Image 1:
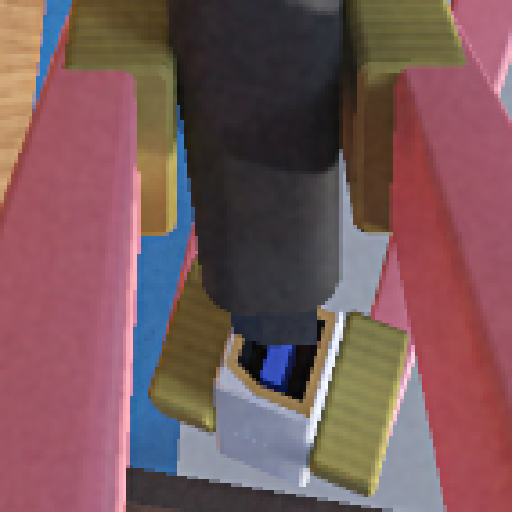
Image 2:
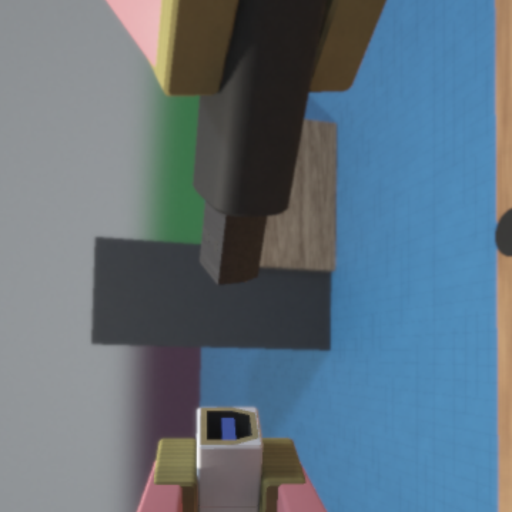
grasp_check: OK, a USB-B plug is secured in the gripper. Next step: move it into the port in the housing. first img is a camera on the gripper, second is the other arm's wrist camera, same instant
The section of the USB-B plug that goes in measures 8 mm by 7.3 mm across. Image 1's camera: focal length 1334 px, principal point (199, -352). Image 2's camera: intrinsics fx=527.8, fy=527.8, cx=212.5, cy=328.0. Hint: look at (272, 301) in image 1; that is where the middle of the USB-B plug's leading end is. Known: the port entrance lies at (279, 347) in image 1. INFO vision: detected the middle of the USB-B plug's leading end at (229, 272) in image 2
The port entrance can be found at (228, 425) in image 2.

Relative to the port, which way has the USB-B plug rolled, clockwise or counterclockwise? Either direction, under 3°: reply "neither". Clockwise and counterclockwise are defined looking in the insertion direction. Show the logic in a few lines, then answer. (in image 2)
Across its tip, its midline runs from (208, 274) to (250, 270)
Matched to the port, that would run from (206, 270) to (252, 274)
So it's rolled about 21° counterclockwise
So: Counterclockwise
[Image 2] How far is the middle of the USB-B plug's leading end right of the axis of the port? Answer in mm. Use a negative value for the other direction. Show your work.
Tip at (229, 272), port at (228, 425)
Gap along the axis ≈ 26.3 mm
Pushed straight in, it lands at (226, 409)
Its miss has a component of 2.8 px left
Scale that way ≈ 5.65 px/mm
Offset = 2.8 / 5.65 = 0.5 mm
So: -0.5
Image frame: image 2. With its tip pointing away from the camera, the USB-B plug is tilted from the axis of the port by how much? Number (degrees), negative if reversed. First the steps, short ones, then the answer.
If it were straight, the USB-B plug would be seen about 70° from end-on
It's seen about 64° from end-on
Its back end leans 70 - 64 = 6° towards the camera, so its tip points away from the camera
So: 6
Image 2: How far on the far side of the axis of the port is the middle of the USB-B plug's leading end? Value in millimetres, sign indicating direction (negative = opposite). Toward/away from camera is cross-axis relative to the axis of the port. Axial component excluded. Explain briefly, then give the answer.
Image 2: tip at (229, 272), port at (228, 425)
Image 1: tip at (272, 301), port at (279, 347)
Let g be the gap along the axis, d the offset away from image 2's camera, and s the offset to the right in image 2
s ≈ -0.5 mm
In image 2 it looks 23.9 mm out along the axis: 0.8 g + 0.6 d = 23.9
In image 1 it looks 3.6 mm out along the axis: 0.3 g - 0.91 d + 0.27 s = 3.6
Solving: g = 26.4 mm, d = 4.6 mm
So: 4.6
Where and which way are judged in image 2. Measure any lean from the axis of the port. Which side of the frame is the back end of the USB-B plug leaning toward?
Right
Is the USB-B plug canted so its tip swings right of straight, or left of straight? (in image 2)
Left
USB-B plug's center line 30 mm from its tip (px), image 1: (260, 100)
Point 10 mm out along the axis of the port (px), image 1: (282, 313)
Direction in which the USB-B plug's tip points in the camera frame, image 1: [0.06, 0.79, 0.60]
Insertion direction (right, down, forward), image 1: [0.02, 0.71, 0.71]
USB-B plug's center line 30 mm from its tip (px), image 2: (256, 63)
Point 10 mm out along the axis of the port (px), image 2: (230, 375)
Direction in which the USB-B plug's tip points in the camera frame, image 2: [-0.10, 0.84, 0.54]
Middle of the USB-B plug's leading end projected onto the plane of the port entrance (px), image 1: (268, 394)
